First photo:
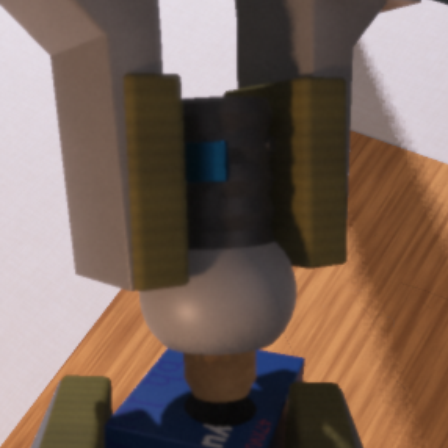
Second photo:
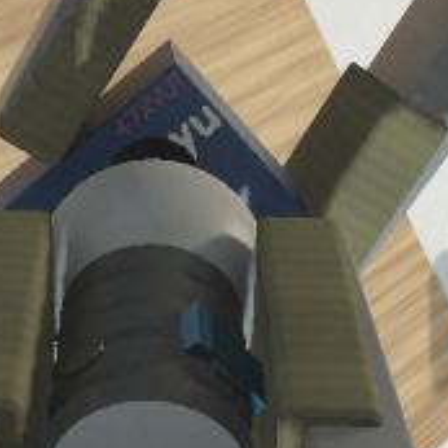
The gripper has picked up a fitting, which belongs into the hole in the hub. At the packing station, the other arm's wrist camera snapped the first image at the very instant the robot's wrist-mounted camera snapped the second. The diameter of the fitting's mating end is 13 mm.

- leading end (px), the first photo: (220, 393)
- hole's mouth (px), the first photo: (220, 407)
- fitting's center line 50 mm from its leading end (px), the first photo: (211, 109)
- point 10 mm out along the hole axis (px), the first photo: (223, 358)
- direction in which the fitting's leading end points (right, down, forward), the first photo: [0.04, 0.99, 0.16]
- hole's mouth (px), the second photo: (153, 184)
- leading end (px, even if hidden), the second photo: (154, 192)
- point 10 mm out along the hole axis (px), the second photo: (156, 209)
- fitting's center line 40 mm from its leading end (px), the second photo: (149, 398)
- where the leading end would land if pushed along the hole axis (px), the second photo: (153, 185)
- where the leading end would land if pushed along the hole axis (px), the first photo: (220, 407)
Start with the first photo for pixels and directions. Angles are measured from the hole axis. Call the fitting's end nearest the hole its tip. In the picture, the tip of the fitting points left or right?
right
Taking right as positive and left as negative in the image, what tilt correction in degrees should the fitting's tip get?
-5.1°
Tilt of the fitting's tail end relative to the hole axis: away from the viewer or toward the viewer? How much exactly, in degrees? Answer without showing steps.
away, 12.2 degrees
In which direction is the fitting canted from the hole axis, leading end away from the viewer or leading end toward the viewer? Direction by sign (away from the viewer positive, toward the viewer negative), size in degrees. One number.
-12.2
